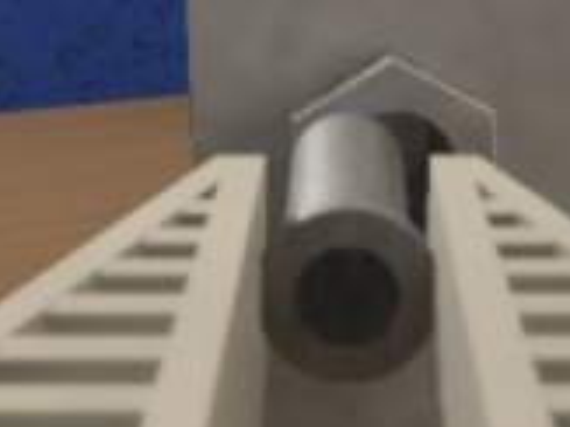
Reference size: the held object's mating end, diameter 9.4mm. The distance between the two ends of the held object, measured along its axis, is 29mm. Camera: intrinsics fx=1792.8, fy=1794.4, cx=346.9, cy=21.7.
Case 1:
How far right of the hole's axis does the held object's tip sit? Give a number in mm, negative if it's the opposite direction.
-4.3

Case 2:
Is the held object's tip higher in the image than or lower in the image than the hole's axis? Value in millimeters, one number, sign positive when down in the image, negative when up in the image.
-1.1

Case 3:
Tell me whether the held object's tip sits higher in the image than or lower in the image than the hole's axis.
Higher

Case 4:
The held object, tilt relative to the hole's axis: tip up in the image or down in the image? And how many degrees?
Up, 8°

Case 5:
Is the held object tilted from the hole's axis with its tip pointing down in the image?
No

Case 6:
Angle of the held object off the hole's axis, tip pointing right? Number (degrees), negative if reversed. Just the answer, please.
5

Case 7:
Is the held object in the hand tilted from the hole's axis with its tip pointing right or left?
Right
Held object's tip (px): (347, 167)
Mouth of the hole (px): (395, 174)
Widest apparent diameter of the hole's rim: 128 px
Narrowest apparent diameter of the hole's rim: 125 px
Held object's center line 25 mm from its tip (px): (347, 275)
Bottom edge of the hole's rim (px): (395, 237)
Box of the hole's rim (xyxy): [331, 111, 458, 237]
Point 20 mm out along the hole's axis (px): (424, 221)
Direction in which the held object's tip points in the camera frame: [0.00, -0.22, 0.97]

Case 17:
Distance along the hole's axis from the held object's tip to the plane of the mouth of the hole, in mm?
Can't tell exactly from nearly end-on: probably 0 to 13 mm. A side view would help.
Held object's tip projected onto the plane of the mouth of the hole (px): (344, 162)
